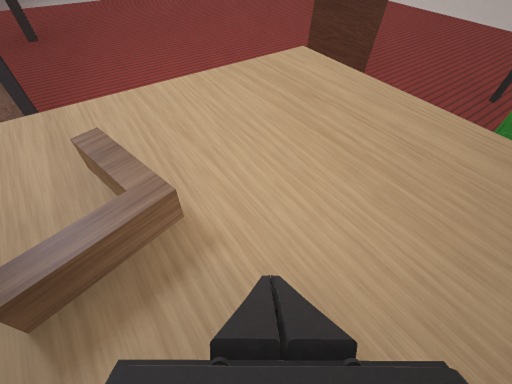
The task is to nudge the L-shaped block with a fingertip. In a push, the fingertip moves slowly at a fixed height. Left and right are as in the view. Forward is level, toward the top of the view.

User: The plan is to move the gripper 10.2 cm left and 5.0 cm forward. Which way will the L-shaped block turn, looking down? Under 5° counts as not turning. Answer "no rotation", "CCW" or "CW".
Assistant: no rotation

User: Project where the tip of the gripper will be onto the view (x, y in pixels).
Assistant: (94, 200)

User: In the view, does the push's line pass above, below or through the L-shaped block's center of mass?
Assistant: Through it
